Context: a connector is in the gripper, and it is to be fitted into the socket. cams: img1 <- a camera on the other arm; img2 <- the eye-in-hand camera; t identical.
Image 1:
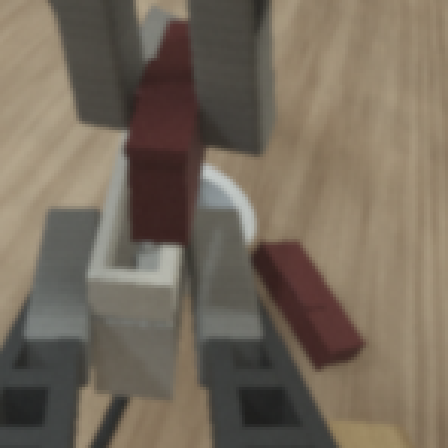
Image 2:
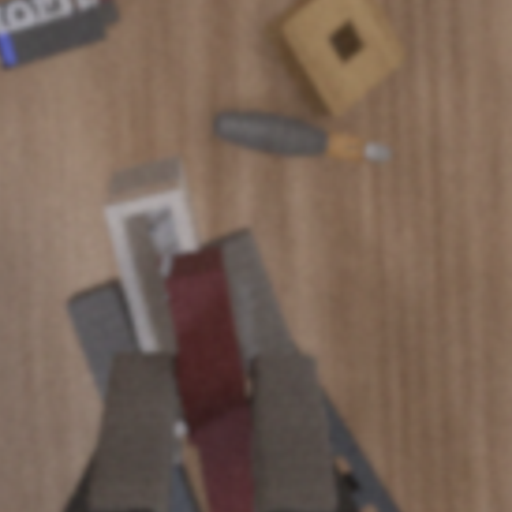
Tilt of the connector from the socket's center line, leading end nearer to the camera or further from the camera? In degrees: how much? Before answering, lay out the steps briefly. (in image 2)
If it were straight, the connector would be seen about 25° from end-on
It's seen about 21° from end-on
Its rear end leans 25 - 21 = 4° nearer to the camera, so its leading end points further from the camera
So: 4 deg further

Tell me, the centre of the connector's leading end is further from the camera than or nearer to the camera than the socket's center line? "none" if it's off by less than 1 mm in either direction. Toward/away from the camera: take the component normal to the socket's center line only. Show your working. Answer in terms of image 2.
Image 2: leading end at [217, 361], socket at [172, 316]
Image 1: leading end at [178, 166], socket at [146, 185]
Let g be the gap along the axis, d the offset away from image 2's camera, and s the offset to the right in image 2
s ≈ 7.3 mm
In image 2 it looks 7.3 mm out along the axis: 0.38 g + 0.93 d - 0.05 s = 7.3
In image 1 it looks 3.0 mm out along the axis: 0.76 g - 0.62 d - 0.21 s = 3.0
Solving: g = 9.5 mm, d = 4.4 mm
So: further

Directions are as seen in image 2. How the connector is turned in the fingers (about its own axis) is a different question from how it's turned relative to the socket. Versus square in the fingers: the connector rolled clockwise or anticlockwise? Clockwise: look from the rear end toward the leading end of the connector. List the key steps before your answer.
Across its leading end, its midline runs from [192, 366] to [242, 356]
Square in the fingers, that would run from [191, 361] to [242, 361]
So it's rolled about 11° anticlockwise
So: anticlockwise

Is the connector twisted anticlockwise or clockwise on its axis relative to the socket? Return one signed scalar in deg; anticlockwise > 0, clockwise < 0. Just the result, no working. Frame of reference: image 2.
-3

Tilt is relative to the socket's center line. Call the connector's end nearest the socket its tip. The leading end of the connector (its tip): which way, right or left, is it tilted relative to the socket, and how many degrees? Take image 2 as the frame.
Right, 2°

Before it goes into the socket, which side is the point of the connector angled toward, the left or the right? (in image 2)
It's angled toward the right.
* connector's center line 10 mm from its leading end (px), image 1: [177, 114]
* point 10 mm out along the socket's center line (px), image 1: [145, 140]
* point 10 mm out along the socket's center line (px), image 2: [172, 339]
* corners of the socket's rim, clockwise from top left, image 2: [119, 217], [170, 204], [223, 412], [174, 424]
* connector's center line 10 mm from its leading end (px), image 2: [217, 385]
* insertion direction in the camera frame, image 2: [-0.05, -0.15, 0.99]
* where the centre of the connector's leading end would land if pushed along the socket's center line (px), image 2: [214, 337]
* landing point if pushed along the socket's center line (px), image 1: [178, 210]
